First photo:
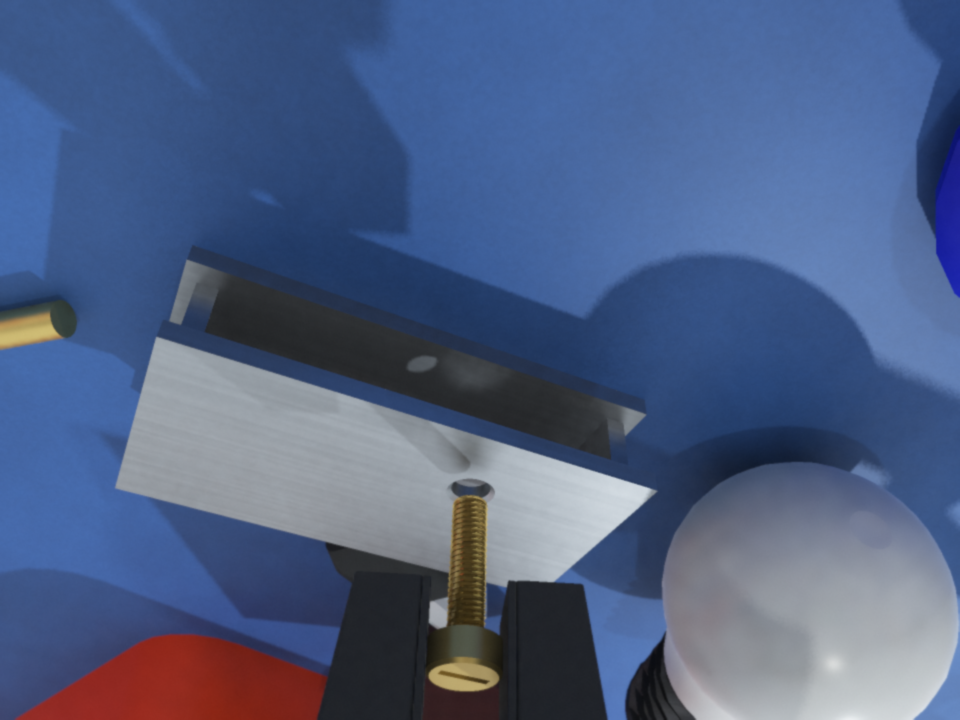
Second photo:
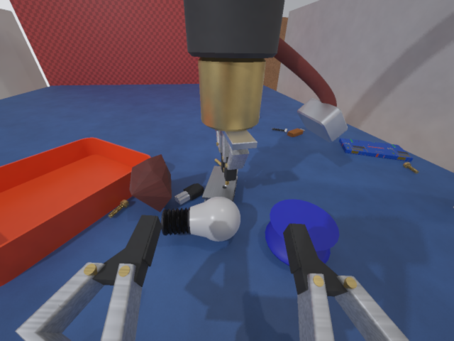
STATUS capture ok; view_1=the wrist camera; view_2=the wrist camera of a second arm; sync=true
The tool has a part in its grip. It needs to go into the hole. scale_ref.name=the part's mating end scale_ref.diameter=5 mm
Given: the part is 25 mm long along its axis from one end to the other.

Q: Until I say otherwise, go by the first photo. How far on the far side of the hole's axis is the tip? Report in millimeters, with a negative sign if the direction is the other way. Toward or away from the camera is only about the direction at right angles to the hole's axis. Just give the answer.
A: -3
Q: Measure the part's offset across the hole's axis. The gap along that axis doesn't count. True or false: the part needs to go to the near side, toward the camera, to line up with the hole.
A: False
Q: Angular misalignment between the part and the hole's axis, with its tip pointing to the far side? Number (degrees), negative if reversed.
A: 0.0
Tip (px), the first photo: (470, 503)
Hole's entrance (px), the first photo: (470, 492)
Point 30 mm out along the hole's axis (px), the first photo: (462, 700)
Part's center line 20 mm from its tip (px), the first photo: (465, 641)
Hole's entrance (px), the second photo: (224, 186)
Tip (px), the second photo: (227, 184)
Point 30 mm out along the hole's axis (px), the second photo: (225, 166)
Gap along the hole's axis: 4 mm
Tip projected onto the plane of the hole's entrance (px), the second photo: (226, 186)
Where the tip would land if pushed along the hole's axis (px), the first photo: (471, 480)
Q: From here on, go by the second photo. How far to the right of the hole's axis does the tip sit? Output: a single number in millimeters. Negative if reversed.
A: 3
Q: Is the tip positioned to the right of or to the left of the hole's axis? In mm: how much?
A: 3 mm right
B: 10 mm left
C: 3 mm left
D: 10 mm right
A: A
